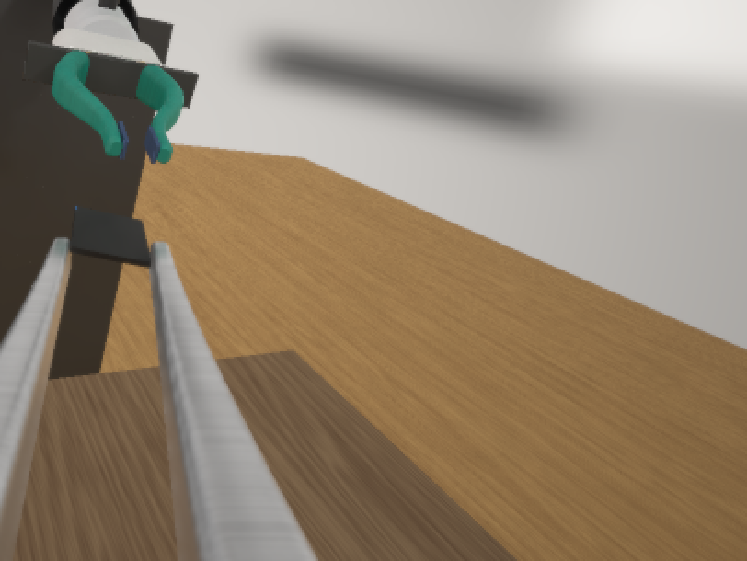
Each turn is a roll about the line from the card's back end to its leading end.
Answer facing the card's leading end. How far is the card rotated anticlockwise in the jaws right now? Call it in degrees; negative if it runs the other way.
+12

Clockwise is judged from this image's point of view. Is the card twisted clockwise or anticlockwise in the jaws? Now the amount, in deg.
clockwise, 12°
